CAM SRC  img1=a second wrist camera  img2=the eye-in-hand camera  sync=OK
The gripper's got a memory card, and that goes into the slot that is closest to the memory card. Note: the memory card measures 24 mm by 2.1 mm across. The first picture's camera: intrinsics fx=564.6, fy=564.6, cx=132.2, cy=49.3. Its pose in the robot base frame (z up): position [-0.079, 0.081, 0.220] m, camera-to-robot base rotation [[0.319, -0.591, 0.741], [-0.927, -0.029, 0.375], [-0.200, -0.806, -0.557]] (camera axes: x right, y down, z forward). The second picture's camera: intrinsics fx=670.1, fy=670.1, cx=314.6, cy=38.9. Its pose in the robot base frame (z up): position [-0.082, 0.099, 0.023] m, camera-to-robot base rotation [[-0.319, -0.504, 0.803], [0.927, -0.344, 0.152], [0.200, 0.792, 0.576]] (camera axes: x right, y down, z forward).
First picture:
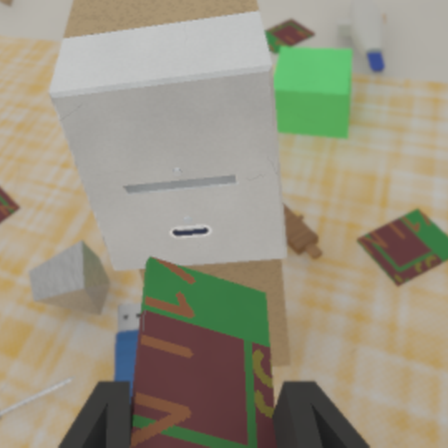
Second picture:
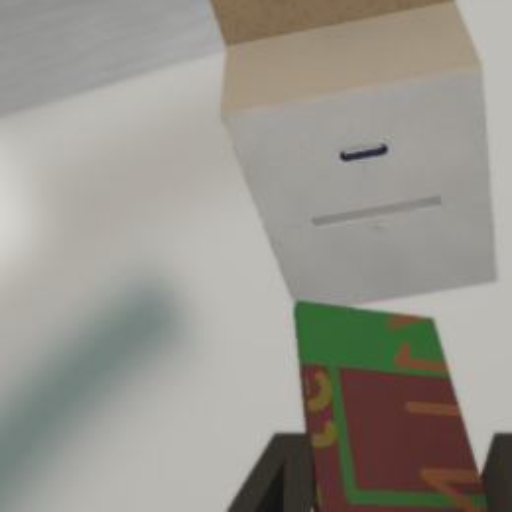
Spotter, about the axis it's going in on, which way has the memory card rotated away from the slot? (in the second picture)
Clockwise
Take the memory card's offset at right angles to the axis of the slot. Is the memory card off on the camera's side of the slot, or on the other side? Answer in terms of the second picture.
the camera's side
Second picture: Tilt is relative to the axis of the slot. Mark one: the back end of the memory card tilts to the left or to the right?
right
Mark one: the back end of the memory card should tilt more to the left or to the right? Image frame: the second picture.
left
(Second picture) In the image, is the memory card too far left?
Yes
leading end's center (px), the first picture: (206, 276)
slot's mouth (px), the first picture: (180, 185)
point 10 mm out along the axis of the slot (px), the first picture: (180, 222)
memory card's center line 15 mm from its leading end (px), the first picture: (205, 357)
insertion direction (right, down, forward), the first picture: [0.05, -0.58, 0.82]
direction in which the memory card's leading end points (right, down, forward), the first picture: [0.11, -0.60, 0.79]
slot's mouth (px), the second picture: (377, 212)
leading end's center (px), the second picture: (365, 312)
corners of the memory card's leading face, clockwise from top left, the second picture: (297, 299), (433, 316), (428, 324), (292, 307)
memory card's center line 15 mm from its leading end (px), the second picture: (383, 405)
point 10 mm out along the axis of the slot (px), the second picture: (384, 257)
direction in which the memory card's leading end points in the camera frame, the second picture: [-0.11, -0.55, 0.83]
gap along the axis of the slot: 21 mm
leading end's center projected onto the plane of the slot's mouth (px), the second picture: (352, 209)
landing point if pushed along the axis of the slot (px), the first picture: (201, 189)
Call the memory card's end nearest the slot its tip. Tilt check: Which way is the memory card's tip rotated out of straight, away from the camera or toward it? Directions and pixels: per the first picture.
The tip is rotated 1.8° toward the camera.
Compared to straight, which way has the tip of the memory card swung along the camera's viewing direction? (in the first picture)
Toward the camera
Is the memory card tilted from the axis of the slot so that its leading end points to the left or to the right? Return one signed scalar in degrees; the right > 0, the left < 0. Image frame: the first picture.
3.7
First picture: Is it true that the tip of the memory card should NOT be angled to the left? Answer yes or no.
no
